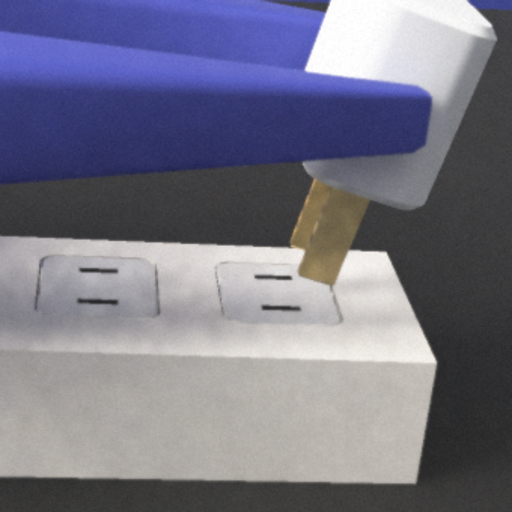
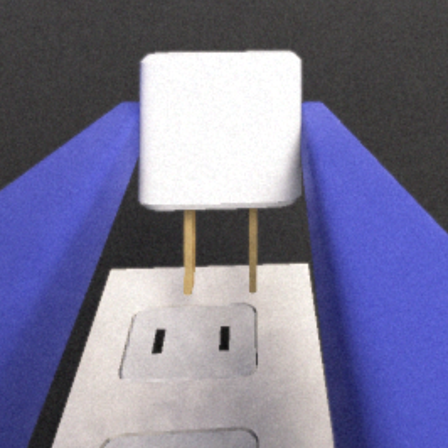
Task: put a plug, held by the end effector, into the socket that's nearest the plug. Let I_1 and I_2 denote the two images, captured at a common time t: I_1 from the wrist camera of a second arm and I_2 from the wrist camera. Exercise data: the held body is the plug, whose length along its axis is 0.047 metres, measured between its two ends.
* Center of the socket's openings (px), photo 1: [277, 292]
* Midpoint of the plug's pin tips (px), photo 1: [310, 265]
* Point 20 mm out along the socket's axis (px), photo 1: [288, 181]
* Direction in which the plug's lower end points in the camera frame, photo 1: [-0.34, 0.82, 0.46]
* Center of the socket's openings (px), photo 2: [191, 339]
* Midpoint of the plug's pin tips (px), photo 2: [221, 288]
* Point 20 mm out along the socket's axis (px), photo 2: [191, 245]
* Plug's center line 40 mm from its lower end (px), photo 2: [222, 86]
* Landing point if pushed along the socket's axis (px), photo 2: [221, 322]
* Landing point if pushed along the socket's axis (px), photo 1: [305, 306]
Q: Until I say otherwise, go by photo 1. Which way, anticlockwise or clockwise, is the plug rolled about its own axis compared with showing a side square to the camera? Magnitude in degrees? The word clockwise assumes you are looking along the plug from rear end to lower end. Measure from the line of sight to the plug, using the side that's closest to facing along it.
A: Anticlockwise, 14°
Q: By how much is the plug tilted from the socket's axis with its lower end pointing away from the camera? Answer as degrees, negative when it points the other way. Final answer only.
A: -3
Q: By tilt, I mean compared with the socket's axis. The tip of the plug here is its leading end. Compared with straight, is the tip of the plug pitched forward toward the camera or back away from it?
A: The tip is pitched forward toward the camera.
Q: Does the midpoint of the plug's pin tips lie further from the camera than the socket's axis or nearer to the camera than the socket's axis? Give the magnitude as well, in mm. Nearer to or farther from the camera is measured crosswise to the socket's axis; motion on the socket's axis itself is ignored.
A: Nearer, 4.7 mm
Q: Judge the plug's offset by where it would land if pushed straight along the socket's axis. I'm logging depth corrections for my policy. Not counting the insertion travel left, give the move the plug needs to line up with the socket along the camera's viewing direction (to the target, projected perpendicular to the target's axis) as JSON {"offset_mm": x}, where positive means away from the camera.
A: {"offset_mm": 4.7}
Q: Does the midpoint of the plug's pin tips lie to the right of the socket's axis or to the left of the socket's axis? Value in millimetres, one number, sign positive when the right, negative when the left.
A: 5.2
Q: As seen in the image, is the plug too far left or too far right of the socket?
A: Too far right
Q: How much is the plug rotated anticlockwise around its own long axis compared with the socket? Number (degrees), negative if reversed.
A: -1
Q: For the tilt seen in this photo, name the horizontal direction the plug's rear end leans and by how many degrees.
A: Right, 15°
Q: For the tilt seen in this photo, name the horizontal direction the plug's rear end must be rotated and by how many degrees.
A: Left, 15°
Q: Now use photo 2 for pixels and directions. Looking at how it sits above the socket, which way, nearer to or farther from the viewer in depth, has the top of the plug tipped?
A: Away from the viewer
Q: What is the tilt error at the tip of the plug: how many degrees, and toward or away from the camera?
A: 15° toward the camera
